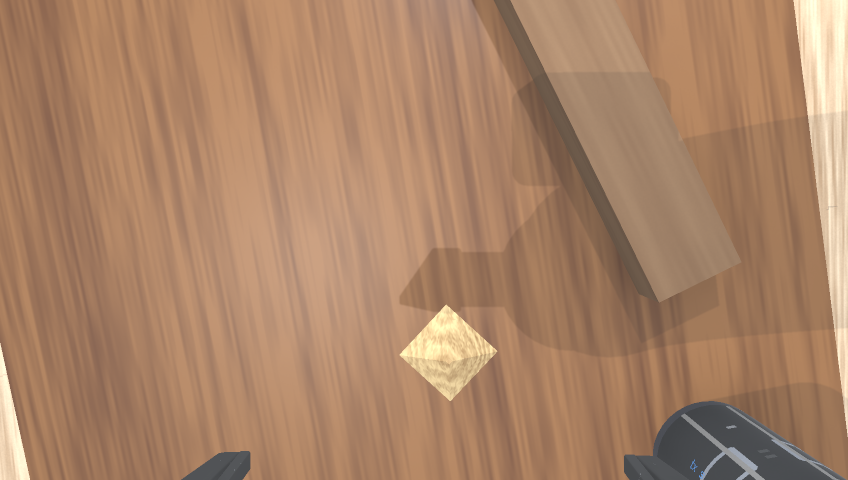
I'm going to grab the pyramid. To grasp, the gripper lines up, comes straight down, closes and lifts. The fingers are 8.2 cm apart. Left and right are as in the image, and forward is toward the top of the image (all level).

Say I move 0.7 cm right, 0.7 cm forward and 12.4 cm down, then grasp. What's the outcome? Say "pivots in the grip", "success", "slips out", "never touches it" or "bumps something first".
never touches it
